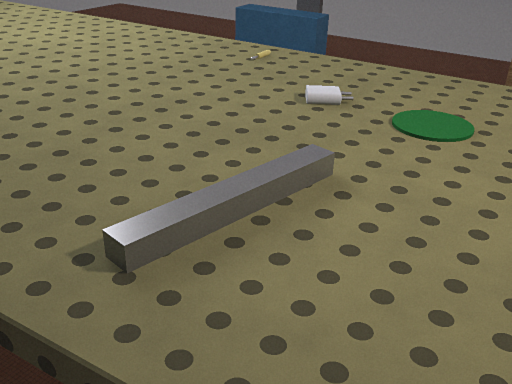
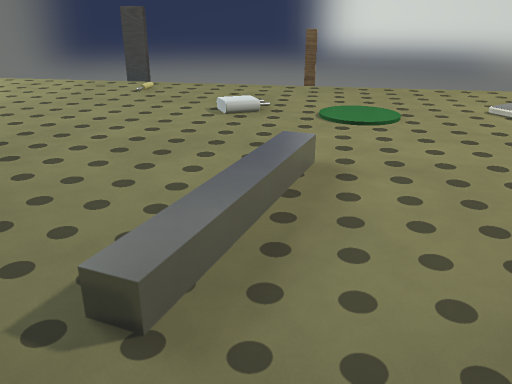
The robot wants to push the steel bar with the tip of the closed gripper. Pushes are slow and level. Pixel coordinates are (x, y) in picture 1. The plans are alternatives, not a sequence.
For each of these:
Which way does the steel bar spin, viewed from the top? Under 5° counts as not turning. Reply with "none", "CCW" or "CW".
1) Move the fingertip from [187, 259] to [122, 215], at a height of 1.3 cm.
CW
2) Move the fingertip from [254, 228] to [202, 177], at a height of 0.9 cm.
CW
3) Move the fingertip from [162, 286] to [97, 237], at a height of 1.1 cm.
CW
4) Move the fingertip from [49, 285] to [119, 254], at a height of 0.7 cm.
none
